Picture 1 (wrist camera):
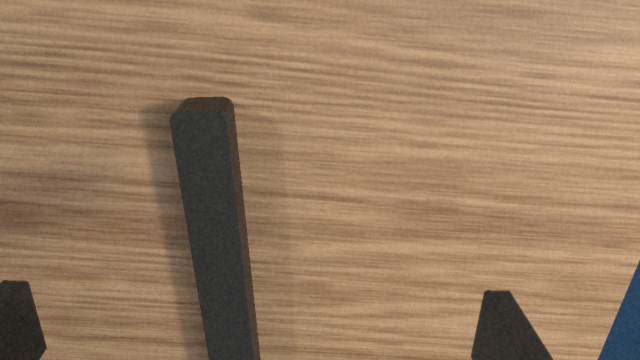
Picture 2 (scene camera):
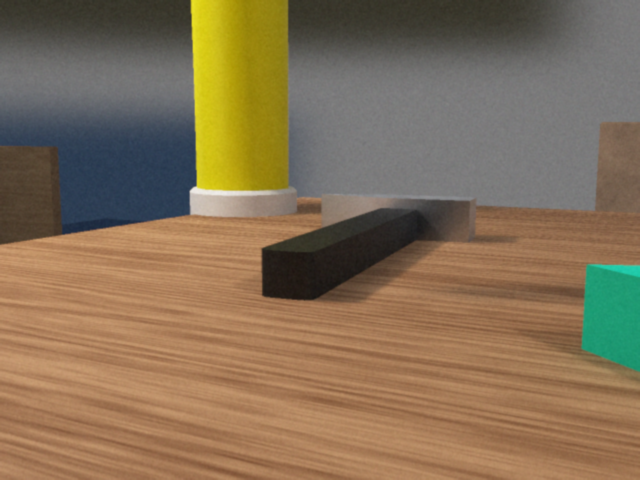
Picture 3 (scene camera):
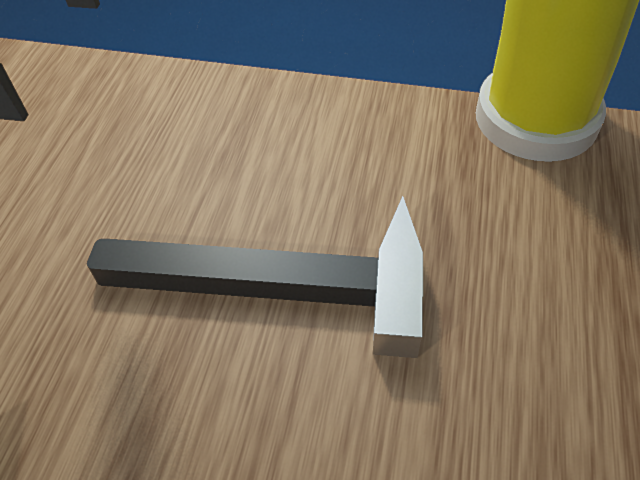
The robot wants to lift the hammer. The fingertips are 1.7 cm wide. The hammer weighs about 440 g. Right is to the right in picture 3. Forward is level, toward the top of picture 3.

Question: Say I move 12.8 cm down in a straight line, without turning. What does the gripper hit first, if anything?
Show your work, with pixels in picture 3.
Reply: Path of the gripper's tip: [50, 56] to [121, 218]
Height above the table: 13.6 cm to 0.7 cm
After 11.8 cm, a finger hits the hammer at [105, 262].
Answer: The hammer
